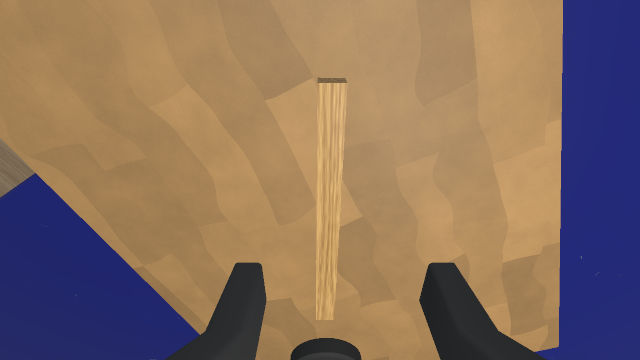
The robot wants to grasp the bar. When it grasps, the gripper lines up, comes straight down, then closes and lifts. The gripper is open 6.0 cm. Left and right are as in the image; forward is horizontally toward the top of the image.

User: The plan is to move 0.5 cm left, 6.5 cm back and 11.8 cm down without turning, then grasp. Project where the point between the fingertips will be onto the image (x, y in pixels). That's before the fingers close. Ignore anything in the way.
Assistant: [324, 224]

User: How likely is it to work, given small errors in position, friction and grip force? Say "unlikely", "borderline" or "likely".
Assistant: likely

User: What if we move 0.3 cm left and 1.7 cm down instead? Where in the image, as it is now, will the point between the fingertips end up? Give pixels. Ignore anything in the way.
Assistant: [335, 251]

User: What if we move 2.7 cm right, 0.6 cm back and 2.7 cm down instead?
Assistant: [397, 246]

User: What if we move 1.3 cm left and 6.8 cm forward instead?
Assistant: [302, 103]

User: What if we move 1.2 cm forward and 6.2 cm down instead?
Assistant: [336, 177]

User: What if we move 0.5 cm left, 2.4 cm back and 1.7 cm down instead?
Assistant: [329, 290]

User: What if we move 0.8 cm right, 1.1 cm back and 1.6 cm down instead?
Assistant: [358, 271]

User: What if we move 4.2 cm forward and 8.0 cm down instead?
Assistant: [336, 114]

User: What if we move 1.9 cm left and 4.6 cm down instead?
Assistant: [300, 212]
